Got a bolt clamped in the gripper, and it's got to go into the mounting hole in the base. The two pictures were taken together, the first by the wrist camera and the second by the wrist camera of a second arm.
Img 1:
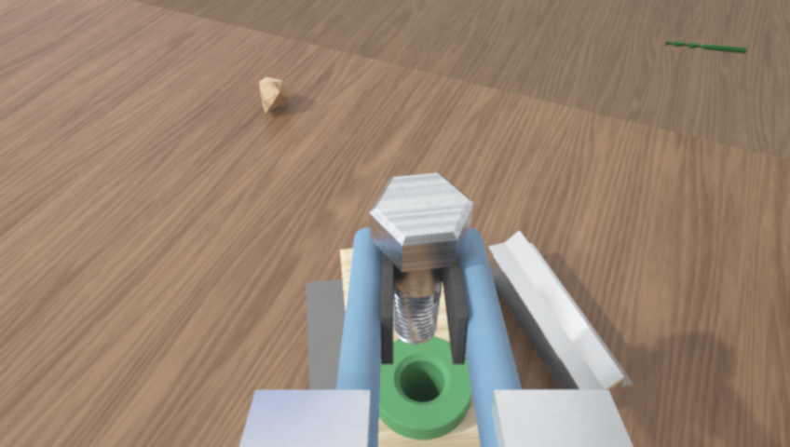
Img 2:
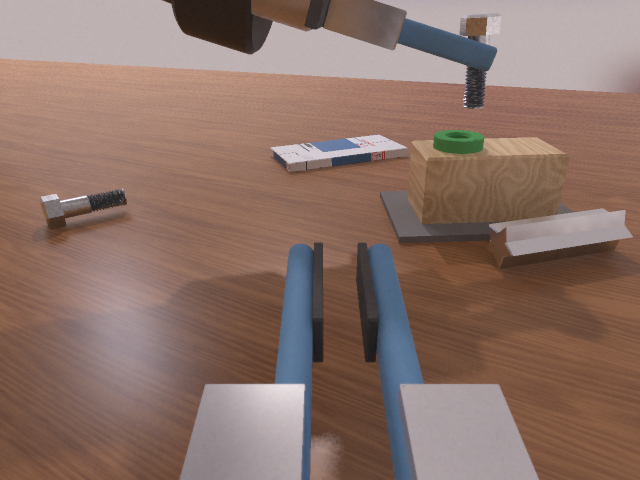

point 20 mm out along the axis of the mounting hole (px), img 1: (424, 341)
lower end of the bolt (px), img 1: (415, 325)
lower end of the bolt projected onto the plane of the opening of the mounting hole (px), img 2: (470, 134)
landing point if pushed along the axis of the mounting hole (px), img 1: (413, 356)

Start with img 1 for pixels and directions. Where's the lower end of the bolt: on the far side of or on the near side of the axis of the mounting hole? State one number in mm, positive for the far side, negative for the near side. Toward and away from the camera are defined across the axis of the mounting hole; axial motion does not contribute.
7

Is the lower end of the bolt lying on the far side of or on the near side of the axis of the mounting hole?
far side
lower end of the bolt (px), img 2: (473, 106)
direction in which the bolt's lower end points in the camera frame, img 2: [0.06, 0.90, 0.43]
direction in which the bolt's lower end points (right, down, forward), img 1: [0.00, 0.65, 0.76]
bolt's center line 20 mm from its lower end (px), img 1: (417, 284)
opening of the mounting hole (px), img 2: (458, 135)
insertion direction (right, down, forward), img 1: [0.00, 0.68, 0.74]

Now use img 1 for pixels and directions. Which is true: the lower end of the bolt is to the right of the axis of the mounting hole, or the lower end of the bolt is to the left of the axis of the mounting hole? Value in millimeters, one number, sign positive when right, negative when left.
-3

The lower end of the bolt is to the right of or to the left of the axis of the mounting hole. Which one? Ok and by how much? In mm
left, 3 mm
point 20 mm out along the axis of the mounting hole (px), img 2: (462, 101)
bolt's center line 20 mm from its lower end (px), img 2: (476, 71)
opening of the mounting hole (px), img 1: (422, 378)

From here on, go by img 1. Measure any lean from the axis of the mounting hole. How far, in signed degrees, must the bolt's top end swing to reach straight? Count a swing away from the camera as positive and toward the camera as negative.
+2°

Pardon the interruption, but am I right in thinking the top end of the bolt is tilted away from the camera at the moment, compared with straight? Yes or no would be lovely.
No
